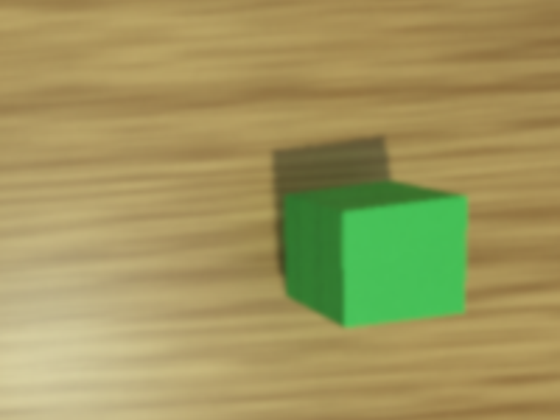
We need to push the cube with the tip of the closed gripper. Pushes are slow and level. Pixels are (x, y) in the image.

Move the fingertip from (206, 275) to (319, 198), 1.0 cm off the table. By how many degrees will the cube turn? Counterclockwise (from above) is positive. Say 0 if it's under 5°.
-29

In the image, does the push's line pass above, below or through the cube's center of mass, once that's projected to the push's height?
Above it

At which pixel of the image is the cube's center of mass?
(369, 250)

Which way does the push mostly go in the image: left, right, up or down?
right
